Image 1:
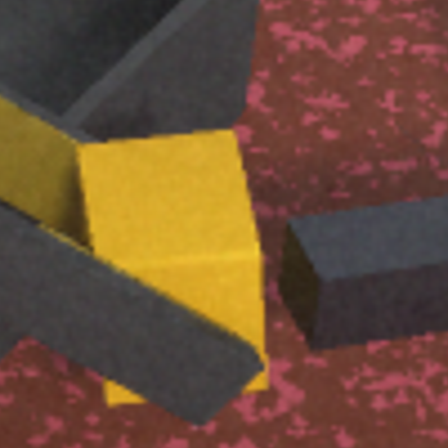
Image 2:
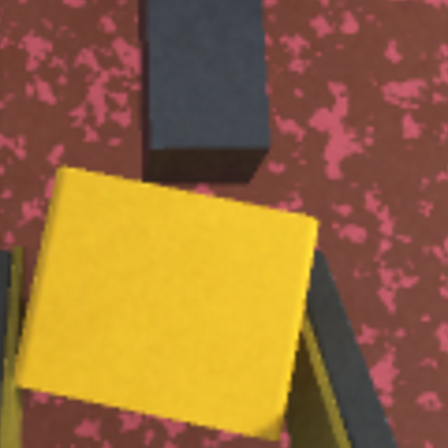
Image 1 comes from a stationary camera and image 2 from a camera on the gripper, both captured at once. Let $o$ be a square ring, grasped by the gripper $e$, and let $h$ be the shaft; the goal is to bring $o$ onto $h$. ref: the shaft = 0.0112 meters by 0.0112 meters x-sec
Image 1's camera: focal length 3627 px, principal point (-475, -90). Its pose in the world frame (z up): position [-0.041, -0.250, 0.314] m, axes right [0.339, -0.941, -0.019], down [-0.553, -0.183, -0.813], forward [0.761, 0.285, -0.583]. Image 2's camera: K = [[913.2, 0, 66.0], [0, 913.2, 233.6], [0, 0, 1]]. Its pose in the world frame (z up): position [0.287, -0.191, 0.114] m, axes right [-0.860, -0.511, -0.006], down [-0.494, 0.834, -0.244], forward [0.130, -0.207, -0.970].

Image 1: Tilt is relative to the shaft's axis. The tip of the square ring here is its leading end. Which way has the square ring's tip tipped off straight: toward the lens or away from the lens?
Toward the lens, by 13.9°.

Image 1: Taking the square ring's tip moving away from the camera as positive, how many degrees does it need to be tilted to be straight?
13.9°

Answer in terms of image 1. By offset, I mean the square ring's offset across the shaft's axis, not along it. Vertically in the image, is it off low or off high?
High

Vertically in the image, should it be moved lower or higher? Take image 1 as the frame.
Lower

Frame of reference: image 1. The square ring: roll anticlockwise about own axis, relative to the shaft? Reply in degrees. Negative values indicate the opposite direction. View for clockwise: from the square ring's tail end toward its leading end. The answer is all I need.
-0.4

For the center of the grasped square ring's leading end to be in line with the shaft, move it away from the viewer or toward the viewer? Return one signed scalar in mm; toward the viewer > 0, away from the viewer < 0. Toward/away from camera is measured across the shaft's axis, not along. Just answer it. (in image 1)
+0.6

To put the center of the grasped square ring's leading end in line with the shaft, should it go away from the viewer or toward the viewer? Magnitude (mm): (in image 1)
Toward, 0.6 mm
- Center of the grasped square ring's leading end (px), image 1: (250, 258)
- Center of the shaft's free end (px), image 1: (298, 285)
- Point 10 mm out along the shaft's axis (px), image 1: (217, 297)
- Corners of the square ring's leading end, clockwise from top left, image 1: (233, 125), (261, 252), (267, 394), (240, 264)
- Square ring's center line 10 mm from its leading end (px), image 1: (165, 267)
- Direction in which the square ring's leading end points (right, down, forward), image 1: [0.99, -0.11, -0.10]
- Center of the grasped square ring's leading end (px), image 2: (175, 209)
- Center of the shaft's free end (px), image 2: (202, 167)
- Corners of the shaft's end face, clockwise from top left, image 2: (150, 148), (270, 148), (248, 183), (142, 184)
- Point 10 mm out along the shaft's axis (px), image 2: (206, 265)
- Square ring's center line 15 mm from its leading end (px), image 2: (144, 365)
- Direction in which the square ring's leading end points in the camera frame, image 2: [0.21, -0.97, 0.11]
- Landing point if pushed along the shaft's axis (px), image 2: (173, 159)
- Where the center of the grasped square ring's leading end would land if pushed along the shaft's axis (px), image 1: (291, 252)
